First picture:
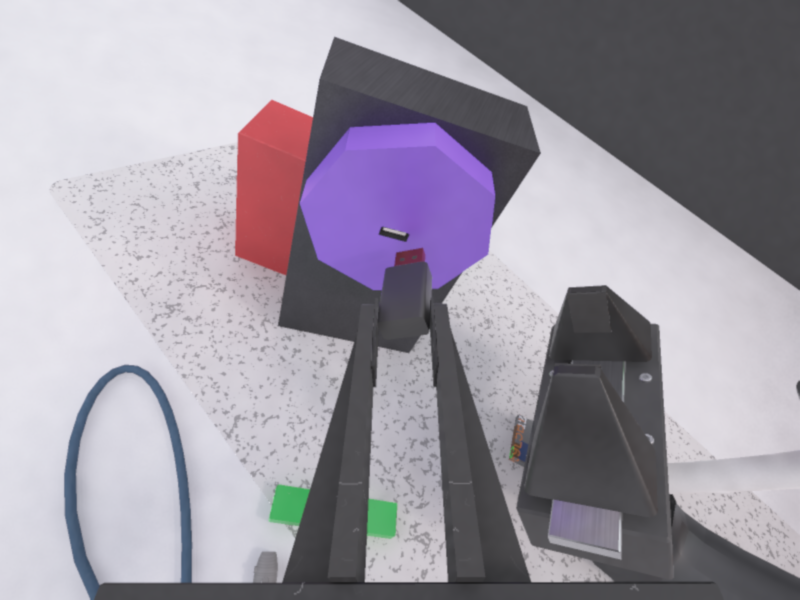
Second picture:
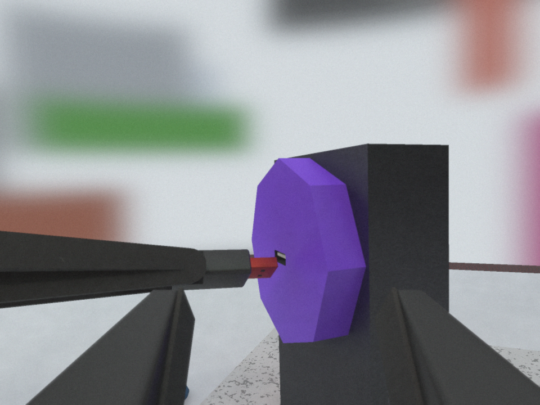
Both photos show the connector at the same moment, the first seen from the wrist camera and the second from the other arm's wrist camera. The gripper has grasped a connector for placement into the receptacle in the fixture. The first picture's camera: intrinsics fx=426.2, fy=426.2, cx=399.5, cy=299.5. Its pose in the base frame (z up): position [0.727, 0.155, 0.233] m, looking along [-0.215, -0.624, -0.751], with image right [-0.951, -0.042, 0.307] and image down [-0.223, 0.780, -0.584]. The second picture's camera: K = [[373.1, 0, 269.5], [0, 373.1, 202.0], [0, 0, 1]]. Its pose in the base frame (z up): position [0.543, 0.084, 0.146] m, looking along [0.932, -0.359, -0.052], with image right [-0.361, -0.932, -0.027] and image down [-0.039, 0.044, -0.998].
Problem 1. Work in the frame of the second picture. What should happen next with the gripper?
Tilt the connector's back end 4° down in the image and 3° closer to the camera, pivoting on its tip. Twist it 35° clockwise, as seen from its back end. Move the connector 4.0 mm up in the image and 7.7 mm farther from the camera. Then guide it straight in.
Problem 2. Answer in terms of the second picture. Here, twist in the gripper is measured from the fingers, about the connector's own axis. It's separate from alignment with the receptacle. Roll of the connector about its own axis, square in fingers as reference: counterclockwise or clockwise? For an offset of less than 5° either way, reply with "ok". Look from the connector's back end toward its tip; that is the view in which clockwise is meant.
Counterclockwise
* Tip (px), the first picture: (410, 253)
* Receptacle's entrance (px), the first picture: (394, 234)
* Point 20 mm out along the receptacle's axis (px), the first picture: (391, 268)
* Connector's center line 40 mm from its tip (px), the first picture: (403, 326)
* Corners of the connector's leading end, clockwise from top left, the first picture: (395, 251), (423, 247), (425, 255), (398, 259)
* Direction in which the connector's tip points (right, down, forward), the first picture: [0.08, -0.73, 0.68]
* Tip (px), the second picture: (273, 267)
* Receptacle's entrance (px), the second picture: (280, 257)
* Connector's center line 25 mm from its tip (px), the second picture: (214, 269)
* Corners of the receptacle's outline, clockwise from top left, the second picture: (274, 249), (285, 254), (285, 266), (274, 260)
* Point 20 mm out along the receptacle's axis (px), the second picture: (237, 262)
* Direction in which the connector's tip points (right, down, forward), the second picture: [0.95, 0.02, 0.30]
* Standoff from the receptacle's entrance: 6.5 mm
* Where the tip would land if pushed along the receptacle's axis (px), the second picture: (287, 266)
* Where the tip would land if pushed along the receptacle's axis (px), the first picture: (411, 242)
